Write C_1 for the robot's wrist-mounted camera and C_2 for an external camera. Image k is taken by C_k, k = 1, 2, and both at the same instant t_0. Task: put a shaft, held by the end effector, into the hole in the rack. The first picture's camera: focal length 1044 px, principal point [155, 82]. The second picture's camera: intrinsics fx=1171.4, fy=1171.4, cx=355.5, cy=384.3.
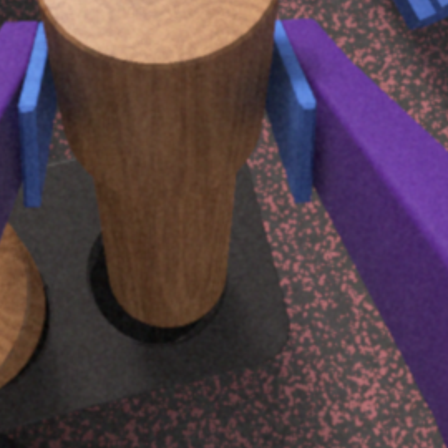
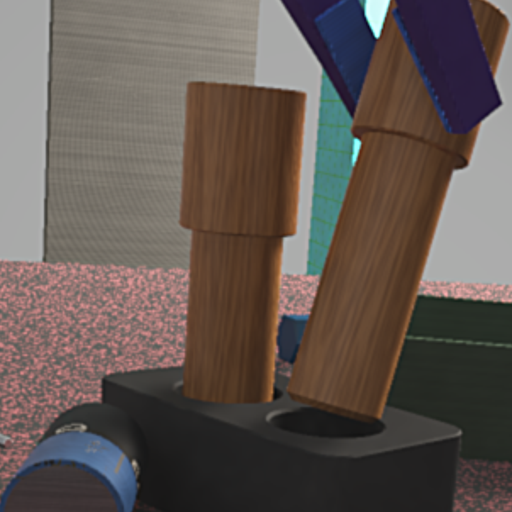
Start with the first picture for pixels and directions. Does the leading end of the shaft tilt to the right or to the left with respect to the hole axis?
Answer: right

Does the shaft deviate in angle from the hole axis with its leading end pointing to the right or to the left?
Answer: right

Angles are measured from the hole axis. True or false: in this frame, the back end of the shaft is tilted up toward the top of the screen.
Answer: True

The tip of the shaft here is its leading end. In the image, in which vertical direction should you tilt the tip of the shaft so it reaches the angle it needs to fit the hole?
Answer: Up
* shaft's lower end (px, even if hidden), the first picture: [167, 272]
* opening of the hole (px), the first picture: [157, 274]
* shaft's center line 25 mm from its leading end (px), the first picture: [166, 221]
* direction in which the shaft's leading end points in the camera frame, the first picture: [0.02, 0.52, 0.85]
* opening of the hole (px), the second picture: [326, 421]
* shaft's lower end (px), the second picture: [331, 411]
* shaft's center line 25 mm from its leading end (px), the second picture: [361, 310]
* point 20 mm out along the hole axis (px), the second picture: [332, 339]
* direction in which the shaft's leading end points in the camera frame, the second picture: [-0.28, 0.96, -0.01]
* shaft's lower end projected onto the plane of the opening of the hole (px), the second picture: [330, 423]
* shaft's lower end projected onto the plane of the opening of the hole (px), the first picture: [166, 274]

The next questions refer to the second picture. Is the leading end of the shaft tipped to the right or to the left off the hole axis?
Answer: left

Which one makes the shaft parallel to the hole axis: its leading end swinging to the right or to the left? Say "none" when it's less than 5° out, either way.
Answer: right
